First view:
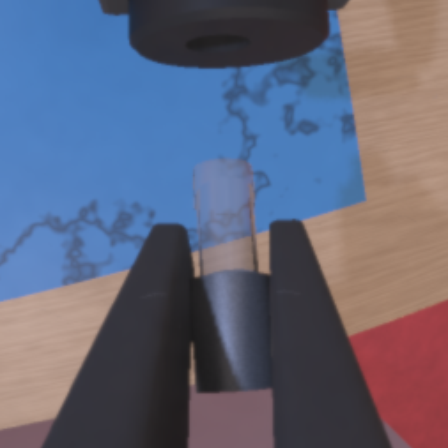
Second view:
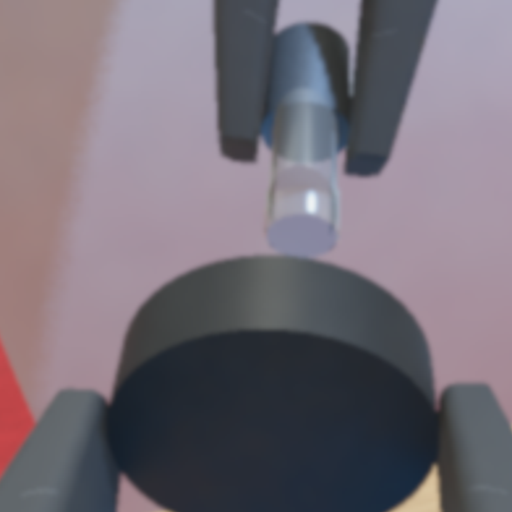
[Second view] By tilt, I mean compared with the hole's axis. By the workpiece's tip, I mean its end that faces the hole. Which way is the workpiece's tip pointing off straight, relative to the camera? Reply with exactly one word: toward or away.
away

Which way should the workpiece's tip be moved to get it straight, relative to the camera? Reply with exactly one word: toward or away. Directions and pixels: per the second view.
toward
